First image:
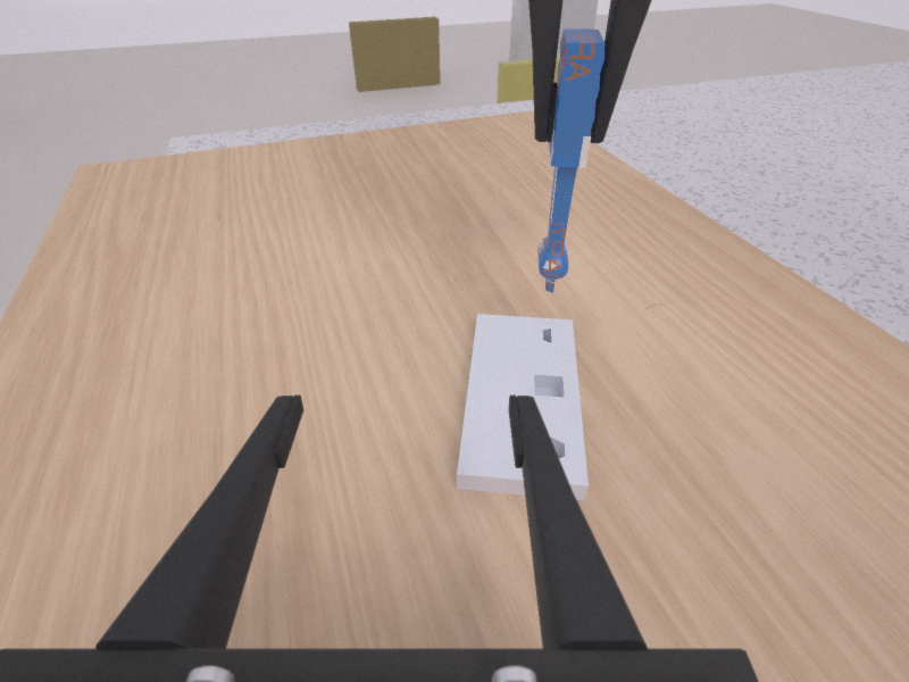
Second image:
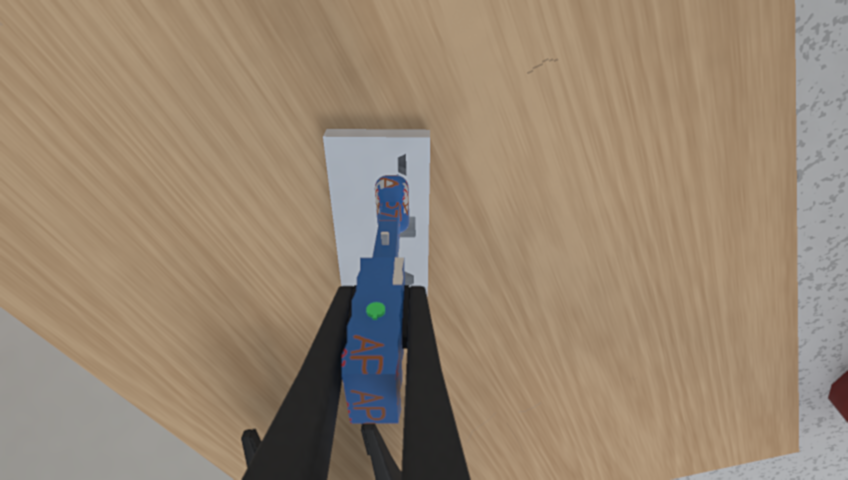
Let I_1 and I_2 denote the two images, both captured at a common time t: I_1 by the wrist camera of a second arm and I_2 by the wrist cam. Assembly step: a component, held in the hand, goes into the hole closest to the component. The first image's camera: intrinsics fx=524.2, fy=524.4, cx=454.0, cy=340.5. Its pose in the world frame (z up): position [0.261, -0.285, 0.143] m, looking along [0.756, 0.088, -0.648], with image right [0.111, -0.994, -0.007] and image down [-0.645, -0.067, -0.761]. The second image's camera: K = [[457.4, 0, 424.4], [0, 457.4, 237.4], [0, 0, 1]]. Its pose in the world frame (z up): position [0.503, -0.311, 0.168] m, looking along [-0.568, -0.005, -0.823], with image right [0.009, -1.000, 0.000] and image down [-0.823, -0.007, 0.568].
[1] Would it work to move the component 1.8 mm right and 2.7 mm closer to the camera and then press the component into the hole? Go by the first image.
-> Yes. It's already straight, so go ahead.
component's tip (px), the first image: [549, 286]
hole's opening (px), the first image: [547, 335]
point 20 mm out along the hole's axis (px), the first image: [552, 294]
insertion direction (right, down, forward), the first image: [0.01, 0.76, 0.65]
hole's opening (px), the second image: [401, 164]
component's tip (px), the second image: [394, 184]
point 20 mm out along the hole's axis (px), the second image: [399, 190]
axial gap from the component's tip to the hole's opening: 21.6 mm
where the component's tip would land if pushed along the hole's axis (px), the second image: [397, 157]
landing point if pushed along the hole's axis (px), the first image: [543, 330]

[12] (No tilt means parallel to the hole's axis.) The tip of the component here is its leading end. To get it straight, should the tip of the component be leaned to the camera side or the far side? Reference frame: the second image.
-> Lean it 2° to the far side.

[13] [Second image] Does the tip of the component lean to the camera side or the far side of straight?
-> It leans to the camera side, by 2°.
